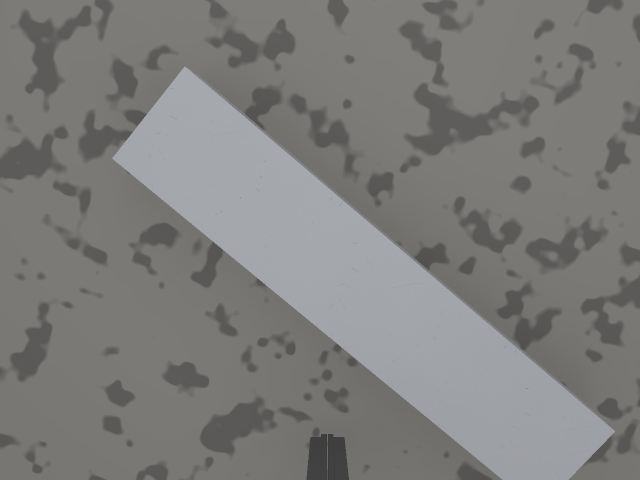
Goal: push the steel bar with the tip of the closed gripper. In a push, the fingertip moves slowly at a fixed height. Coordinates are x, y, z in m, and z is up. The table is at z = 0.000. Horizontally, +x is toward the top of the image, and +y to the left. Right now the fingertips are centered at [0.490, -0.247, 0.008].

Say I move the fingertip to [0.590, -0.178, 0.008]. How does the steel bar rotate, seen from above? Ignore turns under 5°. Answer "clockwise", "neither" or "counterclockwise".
neither

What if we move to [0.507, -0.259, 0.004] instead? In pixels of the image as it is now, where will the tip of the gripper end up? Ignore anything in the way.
[372, 390]

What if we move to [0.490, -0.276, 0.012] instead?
[440, 465]
